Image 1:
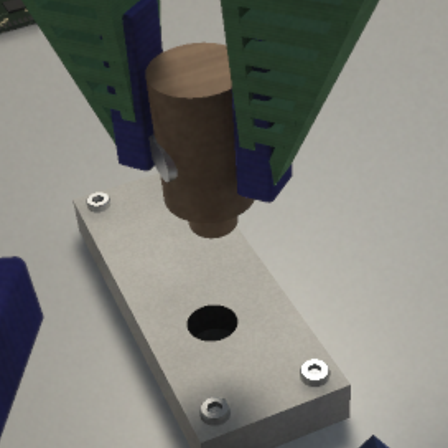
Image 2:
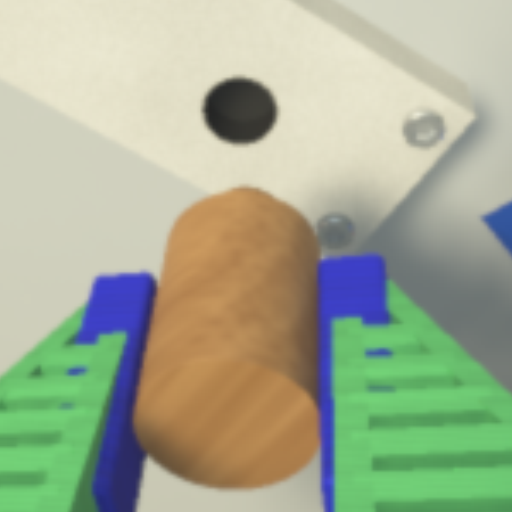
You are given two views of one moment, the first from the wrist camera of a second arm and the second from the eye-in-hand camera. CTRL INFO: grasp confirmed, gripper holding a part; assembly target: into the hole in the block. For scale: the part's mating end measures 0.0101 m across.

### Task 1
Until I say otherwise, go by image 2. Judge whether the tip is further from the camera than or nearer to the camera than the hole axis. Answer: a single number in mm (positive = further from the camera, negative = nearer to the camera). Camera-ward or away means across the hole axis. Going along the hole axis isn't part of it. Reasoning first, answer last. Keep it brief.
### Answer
Image 2: tip at (246, 218), hole at (239, 111)
Image 1: tip at (213, 222), hole at (212, 322)
Let g be the gap along the axis, d the offset away from image 2's camera, and s the offset to the right in image 2
s ≈ 2.4 mm
In image 2 it looks 13.1 mm out along the axis: 0.47 g + 0.88 d - 0.01 s = 13.1
In image 1 it looks 20.0 mm out along the axis: 0.71 g - 0.5 d - 0.49 s = 20.0
Solving: g = 29.3 mm, d = -0.7 mm
Answer: -0.7
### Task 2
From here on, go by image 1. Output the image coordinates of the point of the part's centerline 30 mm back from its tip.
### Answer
(200, 97)
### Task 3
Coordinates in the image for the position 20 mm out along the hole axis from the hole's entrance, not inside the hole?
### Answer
(205, 255)
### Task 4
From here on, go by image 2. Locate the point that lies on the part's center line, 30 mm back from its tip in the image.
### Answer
(231, 386)
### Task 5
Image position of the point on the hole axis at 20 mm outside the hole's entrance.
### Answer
(231, 182)
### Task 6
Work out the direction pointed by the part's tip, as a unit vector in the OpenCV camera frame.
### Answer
[0.08, -0.62, 0.78]
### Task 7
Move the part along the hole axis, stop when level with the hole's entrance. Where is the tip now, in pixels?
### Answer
(256, 108)
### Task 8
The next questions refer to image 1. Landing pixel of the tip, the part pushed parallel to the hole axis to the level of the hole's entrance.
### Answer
(223, 325)
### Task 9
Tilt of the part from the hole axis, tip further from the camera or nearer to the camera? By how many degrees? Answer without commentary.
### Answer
further, 1°
